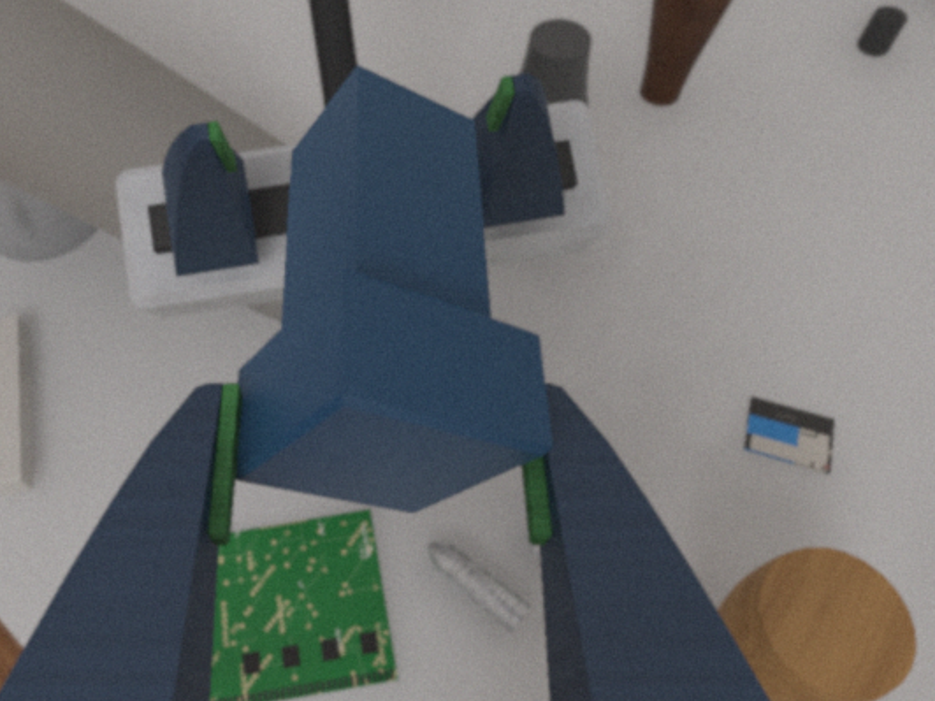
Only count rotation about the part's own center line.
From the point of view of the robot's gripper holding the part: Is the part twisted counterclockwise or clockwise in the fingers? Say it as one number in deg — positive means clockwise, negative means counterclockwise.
31
